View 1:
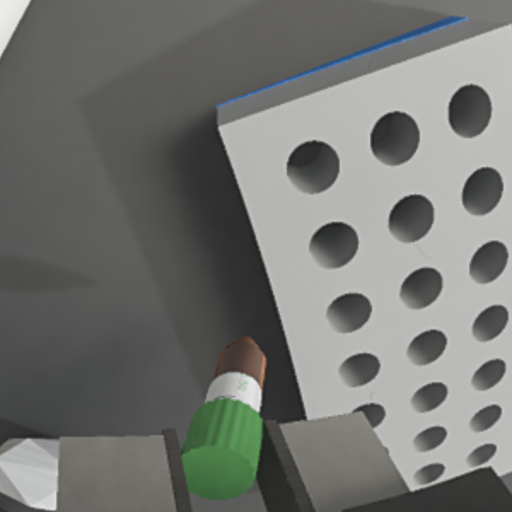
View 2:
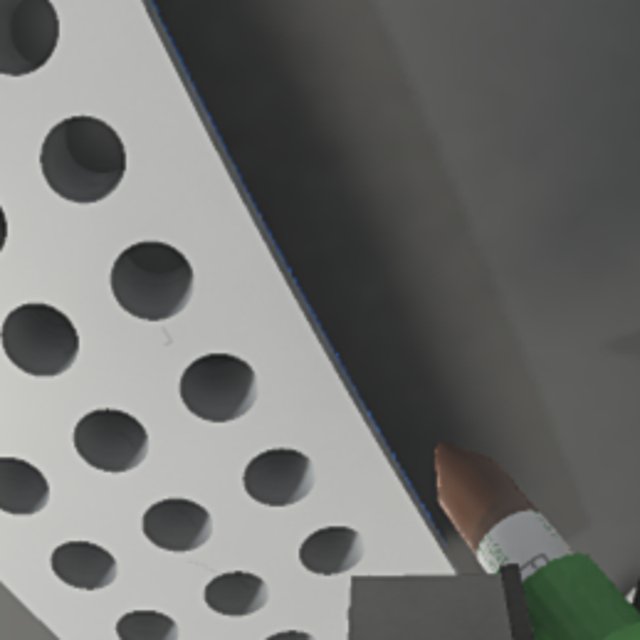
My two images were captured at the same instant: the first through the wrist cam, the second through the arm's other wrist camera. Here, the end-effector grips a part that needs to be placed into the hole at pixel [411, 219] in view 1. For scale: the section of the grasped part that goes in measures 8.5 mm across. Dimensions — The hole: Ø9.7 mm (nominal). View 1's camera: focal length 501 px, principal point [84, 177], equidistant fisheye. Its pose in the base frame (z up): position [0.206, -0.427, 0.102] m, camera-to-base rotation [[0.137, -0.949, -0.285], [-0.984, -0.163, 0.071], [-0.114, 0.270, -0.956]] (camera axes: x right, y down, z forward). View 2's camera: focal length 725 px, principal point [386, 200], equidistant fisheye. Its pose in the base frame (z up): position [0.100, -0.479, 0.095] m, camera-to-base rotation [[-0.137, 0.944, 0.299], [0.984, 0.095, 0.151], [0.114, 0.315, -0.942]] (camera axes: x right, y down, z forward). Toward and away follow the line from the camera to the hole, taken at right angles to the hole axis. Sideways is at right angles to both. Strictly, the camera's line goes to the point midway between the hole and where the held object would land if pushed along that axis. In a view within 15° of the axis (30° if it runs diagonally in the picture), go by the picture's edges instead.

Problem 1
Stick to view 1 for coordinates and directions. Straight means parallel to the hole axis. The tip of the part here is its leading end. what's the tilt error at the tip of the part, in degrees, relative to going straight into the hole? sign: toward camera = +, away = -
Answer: -9.0°
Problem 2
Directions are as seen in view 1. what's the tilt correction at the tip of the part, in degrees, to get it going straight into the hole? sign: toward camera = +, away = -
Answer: +9.0°
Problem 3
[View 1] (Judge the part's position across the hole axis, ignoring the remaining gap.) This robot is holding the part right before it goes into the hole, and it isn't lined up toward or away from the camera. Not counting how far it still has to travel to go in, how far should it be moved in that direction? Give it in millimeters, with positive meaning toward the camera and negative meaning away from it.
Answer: +8.4 mm
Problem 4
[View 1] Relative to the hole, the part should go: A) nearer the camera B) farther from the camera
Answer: A
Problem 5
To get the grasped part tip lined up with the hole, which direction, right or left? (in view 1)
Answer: right
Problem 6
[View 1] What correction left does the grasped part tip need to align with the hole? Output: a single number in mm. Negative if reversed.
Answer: -37.4
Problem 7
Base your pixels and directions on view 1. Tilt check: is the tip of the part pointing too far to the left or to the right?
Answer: right
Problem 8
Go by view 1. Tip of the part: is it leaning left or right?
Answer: Right.
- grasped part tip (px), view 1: [246, 340]
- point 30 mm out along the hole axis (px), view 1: [479, 307]
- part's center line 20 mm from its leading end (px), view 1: [232, 403]
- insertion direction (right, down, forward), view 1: [0.25, -0.32, 0.91]
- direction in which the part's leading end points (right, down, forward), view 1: [0.38, -0.21, 0.90]
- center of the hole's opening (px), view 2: [236, 594]
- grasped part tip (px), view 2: [442, 448]
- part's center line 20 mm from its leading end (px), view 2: [522, 553]
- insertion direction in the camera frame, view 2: [-0.25, -0.25, 0.94]
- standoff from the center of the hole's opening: 4.9 mm
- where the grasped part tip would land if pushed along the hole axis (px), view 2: [431, 428]
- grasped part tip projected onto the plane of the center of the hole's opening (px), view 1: [245, 326]
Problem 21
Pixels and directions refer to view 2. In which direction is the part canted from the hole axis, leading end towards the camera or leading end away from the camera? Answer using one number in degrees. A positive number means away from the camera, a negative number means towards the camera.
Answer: -7.2
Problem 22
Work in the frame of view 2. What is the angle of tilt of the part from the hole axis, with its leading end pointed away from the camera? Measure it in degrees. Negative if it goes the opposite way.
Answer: -7.2
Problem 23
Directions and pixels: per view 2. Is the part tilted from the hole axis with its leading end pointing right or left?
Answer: left
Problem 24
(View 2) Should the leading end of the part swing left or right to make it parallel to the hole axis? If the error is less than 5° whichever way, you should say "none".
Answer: right
